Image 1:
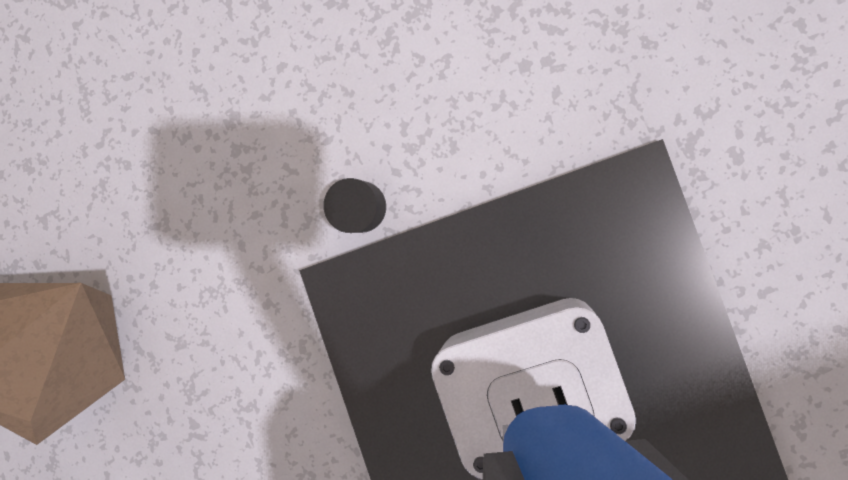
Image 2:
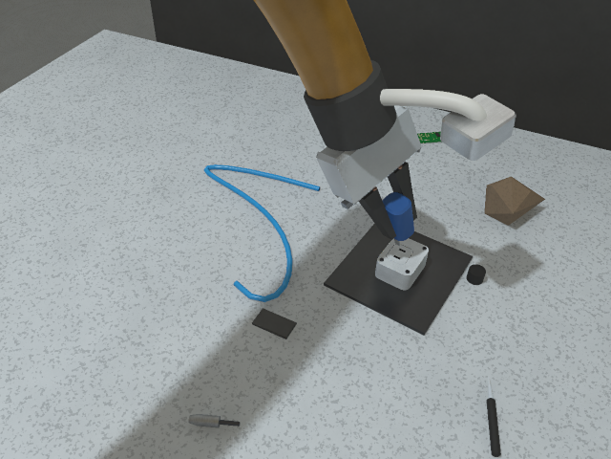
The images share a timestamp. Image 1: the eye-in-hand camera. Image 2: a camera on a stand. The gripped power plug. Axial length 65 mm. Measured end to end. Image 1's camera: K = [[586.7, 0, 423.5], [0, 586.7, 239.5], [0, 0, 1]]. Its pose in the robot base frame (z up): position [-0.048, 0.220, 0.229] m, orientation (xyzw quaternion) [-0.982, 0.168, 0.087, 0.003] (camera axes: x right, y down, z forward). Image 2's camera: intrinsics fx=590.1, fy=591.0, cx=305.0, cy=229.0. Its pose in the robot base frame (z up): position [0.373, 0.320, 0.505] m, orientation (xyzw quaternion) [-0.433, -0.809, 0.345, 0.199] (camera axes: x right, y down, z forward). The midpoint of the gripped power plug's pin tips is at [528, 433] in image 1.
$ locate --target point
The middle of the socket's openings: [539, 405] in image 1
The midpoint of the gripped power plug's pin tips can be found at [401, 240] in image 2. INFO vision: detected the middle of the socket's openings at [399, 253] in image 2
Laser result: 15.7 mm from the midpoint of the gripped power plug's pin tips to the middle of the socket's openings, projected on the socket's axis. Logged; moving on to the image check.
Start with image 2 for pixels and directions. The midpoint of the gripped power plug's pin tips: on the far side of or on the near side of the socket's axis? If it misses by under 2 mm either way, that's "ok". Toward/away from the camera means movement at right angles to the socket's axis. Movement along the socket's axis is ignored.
Far side
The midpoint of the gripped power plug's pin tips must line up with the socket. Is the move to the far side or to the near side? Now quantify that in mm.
Near side, 5 mm
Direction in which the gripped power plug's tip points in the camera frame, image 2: [0.21, 0.59, 0.78]
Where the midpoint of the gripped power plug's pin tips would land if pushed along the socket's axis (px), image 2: [399, 250]
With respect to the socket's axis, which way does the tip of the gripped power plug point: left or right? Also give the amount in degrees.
Right, 10.9°
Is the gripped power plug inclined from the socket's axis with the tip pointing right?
Yes
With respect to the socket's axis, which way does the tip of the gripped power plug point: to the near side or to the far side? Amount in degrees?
Far side, 13.0°
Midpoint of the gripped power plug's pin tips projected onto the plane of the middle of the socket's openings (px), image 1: [528, 415]
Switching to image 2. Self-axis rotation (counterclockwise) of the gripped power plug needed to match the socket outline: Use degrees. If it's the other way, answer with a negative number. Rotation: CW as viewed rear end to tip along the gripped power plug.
17.3
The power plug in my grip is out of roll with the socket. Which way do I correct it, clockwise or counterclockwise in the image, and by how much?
Counterclockwise, by 17.3°.
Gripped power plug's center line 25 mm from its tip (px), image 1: [561, 473]
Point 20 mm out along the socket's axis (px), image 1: [541, 428]
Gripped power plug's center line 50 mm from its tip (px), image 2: [397, 211]
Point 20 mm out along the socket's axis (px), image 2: [402, 240]
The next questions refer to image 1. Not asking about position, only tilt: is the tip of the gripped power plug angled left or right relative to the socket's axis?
Left
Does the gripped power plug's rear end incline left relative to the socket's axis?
No
